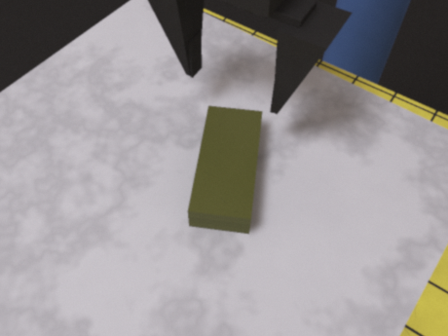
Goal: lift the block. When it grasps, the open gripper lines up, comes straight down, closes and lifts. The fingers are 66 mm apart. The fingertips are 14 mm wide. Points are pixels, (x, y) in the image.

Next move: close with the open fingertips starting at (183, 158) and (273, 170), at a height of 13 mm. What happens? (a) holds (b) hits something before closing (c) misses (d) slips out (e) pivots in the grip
a
